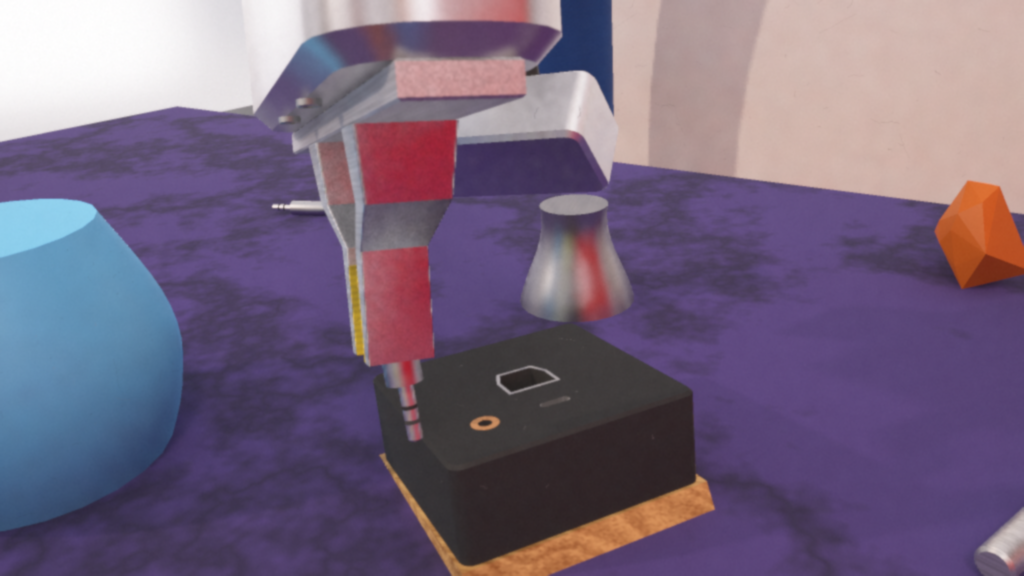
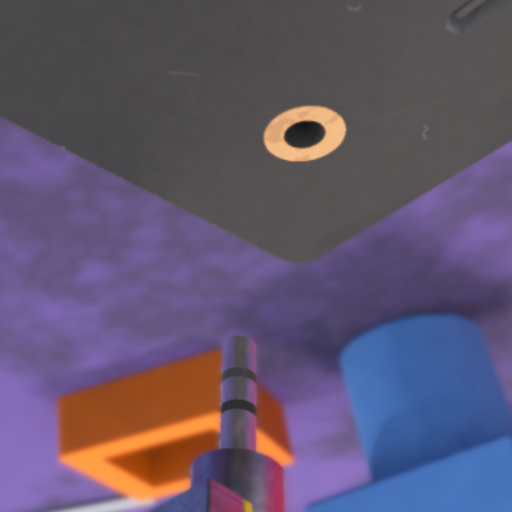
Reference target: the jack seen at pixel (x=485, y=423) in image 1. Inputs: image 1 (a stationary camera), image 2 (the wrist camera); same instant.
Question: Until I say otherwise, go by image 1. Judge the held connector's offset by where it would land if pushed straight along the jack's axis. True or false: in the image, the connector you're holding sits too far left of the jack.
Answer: True

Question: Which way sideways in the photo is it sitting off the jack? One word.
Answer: left
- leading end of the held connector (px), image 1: (416, 439)
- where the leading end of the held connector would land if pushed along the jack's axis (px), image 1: (420, 467)

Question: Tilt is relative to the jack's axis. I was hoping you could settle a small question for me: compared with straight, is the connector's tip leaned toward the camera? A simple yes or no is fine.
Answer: Yes

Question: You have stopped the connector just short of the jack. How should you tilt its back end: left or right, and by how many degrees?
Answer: Right, 3°

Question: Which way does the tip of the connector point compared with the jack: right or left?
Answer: Right
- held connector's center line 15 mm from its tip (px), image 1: (403, 377)
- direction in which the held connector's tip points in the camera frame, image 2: [0.10, -0.62, 0.78]

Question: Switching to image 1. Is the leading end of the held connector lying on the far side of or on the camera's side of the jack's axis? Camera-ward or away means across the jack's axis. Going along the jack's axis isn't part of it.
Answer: camera's side

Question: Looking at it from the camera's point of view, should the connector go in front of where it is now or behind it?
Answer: behind
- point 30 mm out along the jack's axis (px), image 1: (471, 312)
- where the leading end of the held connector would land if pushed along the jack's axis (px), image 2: (232, 281)
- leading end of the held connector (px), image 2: (239, 341)
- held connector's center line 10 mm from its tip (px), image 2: (238, 431)
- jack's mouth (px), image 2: (304, 134)
